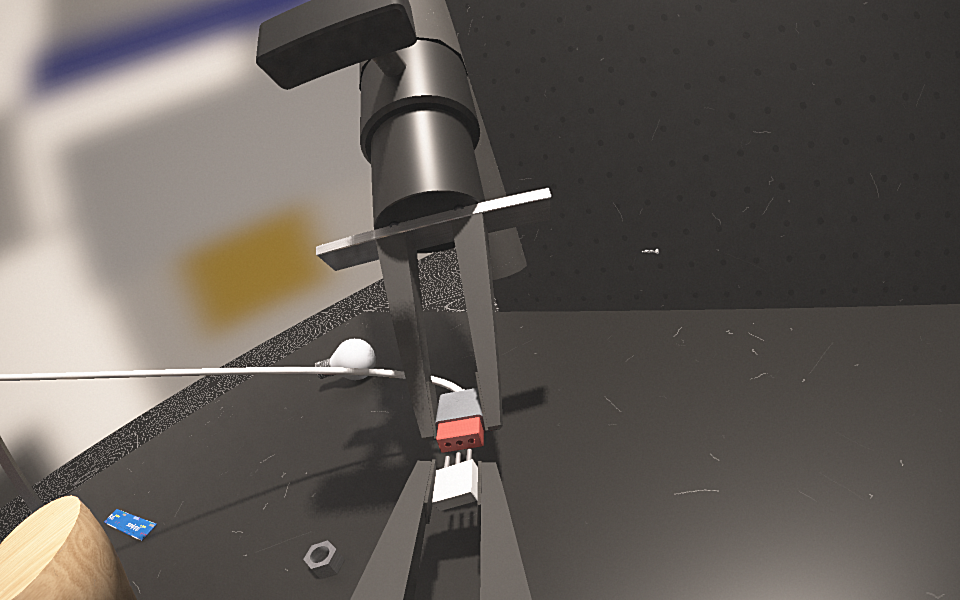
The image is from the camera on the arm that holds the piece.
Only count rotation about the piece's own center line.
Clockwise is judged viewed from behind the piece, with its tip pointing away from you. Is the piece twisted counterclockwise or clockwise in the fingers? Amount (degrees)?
counterclockwise, 26°
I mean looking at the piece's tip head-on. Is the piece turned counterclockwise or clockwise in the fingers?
clockwise
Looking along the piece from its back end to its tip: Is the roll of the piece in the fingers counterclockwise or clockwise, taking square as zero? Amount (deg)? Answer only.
counterclockwise, 26°
